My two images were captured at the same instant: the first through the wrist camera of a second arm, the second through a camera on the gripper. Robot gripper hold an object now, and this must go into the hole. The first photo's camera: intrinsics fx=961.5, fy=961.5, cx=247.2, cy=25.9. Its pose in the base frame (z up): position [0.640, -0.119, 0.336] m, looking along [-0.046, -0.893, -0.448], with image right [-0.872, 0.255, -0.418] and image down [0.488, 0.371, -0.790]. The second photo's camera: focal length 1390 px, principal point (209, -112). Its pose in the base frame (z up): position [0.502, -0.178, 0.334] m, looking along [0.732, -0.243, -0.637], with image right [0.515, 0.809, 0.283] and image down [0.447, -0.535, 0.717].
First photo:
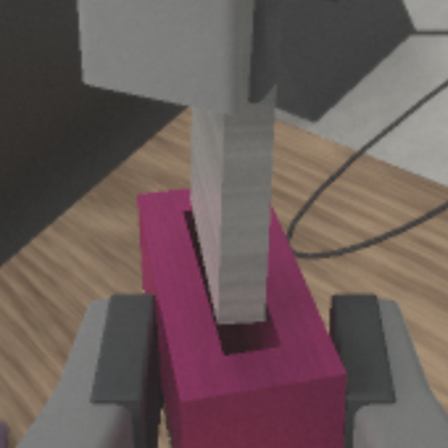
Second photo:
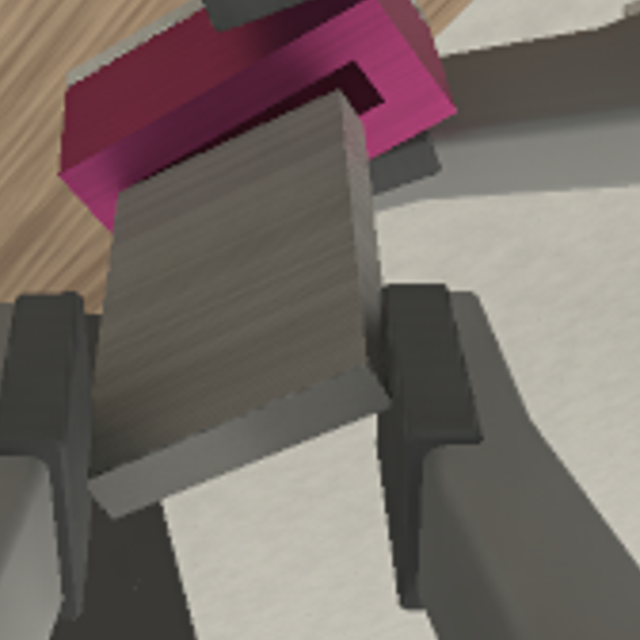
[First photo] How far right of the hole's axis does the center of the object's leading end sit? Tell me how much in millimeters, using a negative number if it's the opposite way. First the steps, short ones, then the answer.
Leading end at (223, 255), hole at (227, 271)
Gap along the axis ≈ 1.0 mm
Pushed straight in, it lands at (223, 260)
Its miss has a component of 3.4 px left
Scale that way ≈ 6.62 px/mm
Offset = 3.4 / 6.62 = 0.5 mm
Answer: -0.5

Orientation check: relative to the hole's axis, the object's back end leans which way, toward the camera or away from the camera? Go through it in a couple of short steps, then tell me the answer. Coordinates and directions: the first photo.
Leading end at (223, 255)
20 mm back along its center line: (227, 136)
If it were straight, that would be at (221, 139)
The difference has a component of 3.4 px away from the camera
At about 3.41 px/mm, that's 3.4 / 3.41 = 1.0 mm
Its back end leans asin(1.0 / 20) = 3° that way, so its leading end points toward the camera
Answer: away

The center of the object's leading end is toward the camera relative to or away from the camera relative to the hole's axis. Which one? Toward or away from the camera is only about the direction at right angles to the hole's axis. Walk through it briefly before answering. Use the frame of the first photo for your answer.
The first photo: leading end at (223, 255), hole at (227, 271)
The second photo: leading end at (238, 158), hole at (256, 144)
Let g be the gap along the axis, d the offset away from the first photo's camera, and s the offset to the right in the first photo
s ≈ -0.5 mm
In the first photo it looks 2.5 mm out along the axis: 0.8 g + 0.6 d = 2.5
In the second photo it looks -2.5 mm across the axis (right is positive): -0.95 d - 0.3 s = -2.5
Solving: g = 1.0 mm, d = 2.8 mm
Answer: away

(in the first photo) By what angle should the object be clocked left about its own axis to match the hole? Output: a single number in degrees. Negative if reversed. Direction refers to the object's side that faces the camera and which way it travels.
-3

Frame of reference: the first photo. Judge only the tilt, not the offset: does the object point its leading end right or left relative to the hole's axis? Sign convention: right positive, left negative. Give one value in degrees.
-3

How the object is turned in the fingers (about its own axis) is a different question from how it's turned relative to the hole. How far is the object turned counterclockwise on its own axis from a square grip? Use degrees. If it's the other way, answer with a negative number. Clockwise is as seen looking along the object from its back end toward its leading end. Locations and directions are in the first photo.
+29
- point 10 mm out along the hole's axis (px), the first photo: (226, 215)
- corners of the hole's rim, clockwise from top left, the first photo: (182, 211), (230, 205), (282, 346), (223, 355)
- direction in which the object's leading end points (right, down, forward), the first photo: [-0.04, 0.94, 0.34]
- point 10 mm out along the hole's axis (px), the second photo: (261, 194)
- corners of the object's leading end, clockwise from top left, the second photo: (118, 192), (339, 87), (363, 124), (143, 225)
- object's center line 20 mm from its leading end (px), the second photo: (237, 262)
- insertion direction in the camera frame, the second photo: [-0.04, -0.46, 0.89]
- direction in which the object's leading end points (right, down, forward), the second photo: [0.03, -0.44, 0.90]
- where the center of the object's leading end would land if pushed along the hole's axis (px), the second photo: (238, 154)

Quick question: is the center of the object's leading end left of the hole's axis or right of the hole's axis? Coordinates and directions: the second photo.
left

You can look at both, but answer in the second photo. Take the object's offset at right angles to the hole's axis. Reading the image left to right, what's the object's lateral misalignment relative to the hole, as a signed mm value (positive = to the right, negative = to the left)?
-2.4 mm

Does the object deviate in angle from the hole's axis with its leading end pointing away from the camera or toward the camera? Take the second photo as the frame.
away

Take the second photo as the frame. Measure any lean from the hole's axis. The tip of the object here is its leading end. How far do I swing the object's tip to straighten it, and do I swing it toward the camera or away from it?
2°, toward the camera
